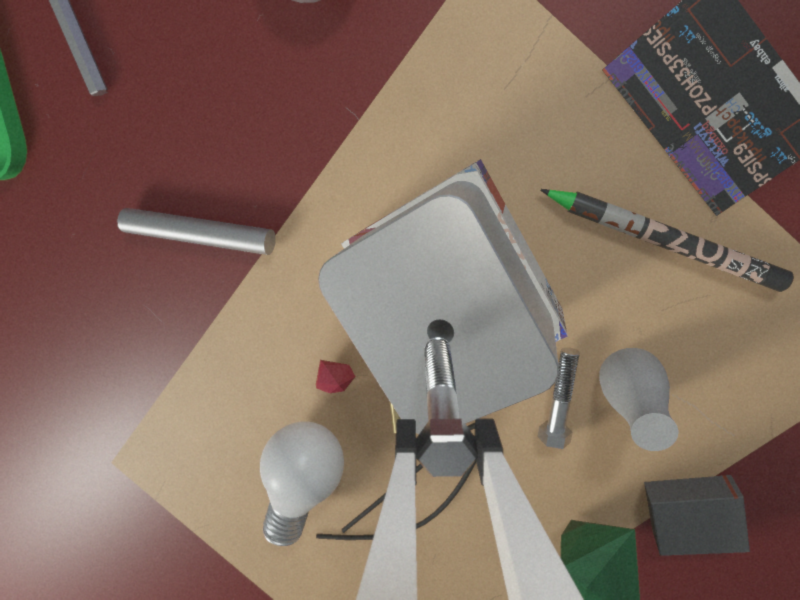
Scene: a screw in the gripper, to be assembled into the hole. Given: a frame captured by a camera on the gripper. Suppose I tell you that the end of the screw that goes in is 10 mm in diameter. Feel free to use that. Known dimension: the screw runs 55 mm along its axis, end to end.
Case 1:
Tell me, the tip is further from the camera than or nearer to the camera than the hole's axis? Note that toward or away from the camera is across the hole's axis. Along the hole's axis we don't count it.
Further

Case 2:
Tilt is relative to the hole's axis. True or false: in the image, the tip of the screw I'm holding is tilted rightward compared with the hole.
False

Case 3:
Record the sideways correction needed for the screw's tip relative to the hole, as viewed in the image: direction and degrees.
Right, 15°

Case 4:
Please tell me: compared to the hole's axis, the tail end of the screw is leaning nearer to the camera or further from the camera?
Further

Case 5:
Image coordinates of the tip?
(437, 347)

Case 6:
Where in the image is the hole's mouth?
(440, 332)

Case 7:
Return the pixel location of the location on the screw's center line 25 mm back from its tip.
(441, 390)

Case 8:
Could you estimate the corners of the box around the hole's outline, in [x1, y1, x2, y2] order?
[427, 319, 454, 344]

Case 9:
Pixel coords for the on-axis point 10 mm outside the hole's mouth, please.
(436, 342)

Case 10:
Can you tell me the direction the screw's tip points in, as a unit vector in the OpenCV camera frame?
[0.01, -0.48, 0.87]

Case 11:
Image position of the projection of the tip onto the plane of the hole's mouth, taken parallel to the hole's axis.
(440, 341)
